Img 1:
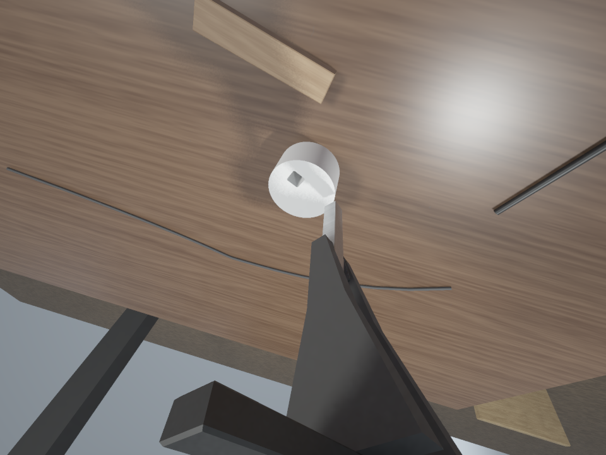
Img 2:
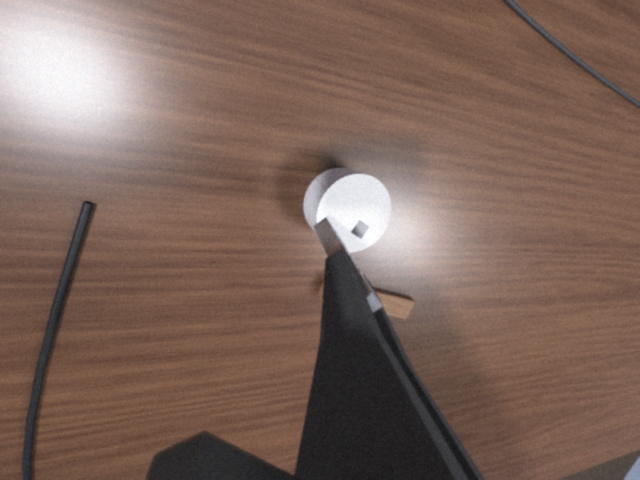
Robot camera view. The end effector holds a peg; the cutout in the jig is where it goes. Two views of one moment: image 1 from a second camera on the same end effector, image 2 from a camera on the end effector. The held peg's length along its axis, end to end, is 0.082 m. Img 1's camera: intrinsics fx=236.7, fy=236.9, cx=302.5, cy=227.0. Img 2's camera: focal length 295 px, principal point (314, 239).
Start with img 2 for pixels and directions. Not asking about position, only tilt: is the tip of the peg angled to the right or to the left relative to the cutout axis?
Right
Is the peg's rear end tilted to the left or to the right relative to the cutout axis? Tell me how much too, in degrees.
Left, 6°
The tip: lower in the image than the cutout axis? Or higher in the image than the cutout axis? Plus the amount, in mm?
Higher, 11.5 mm
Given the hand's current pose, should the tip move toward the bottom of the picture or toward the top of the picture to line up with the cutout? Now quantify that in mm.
Down, 11.5 mm
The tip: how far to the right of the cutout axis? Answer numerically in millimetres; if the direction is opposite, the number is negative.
-36.0
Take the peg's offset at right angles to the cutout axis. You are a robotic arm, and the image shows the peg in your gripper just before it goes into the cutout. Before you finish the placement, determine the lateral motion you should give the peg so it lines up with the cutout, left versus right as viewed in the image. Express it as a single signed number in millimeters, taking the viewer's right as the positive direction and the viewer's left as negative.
+36.0 mm
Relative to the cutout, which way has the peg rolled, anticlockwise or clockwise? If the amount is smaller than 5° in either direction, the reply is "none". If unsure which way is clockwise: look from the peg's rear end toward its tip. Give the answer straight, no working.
Clockwise
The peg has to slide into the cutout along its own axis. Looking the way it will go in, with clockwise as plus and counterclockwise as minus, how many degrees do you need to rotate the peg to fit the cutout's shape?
-17°
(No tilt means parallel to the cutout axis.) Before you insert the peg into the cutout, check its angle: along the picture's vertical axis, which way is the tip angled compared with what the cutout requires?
Up
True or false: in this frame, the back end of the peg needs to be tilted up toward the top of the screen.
True
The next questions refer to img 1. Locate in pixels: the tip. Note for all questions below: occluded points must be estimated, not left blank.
(333, 208)
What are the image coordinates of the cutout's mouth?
(295, 179)
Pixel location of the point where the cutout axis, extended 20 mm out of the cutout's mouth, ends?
(289, 192)
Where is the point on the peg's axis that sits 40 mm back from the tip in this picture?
(332, 238)
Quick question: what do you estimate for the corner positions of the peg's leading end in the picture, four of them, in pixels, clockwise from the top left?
(325, 206), (335, 201), (341, 209), (331, 214)
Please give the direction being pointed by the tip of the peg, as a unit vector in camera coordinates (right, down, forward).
[0.11, -0.59, 0.80]
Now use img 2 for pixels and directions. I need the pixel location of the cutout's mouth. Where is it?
(360, 229)
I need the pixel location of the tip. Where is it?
(323, 226)
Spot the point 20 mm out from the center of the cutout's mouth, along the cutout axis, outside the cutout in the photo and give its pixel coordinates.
(372, 238)
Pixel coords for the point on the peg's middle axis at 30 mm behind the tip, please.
(335, 248)
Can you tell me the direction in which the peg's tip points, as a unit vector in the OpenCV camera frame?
[-0.21, -0.47, 0.86]
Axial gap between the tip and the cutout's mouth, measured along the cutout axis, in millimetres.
16.8 mm
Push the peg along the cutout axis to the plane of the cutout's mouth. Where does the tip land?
(315, 219)
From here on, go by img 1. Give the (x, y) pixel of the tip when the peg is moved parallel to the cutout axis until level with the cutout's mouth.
(335, 196)
